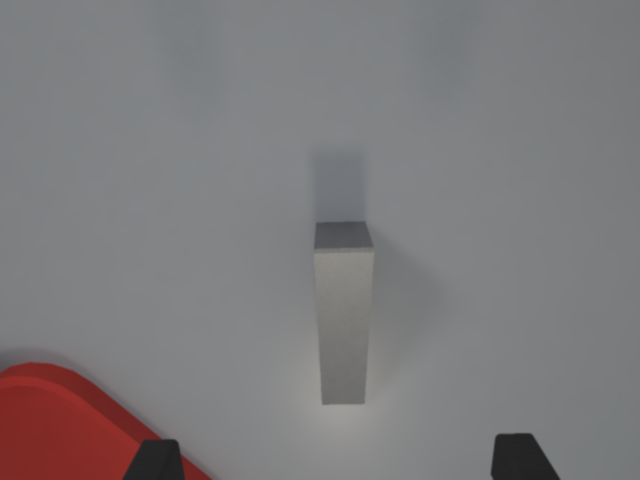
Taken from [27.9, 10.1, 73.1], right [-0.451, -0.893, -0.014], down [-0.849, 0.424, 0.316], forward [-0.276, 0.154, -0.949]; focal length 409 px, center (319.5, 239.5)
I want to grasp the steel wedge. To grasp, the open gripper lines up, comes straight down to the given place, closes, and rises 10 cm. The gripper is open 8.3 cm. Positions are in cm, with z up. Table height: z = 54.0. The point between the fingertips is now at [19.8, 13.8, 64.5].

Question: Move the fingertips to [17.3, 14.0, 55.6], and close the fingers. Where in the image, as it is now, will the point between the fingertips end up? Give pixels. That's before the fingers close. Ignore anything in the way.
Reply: [349, 345]

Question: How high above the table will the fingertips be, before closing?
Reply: 1.6 cm

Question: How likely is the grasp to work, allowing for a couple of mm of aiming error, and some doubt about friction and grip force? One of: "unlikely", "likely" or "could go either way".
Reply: likely
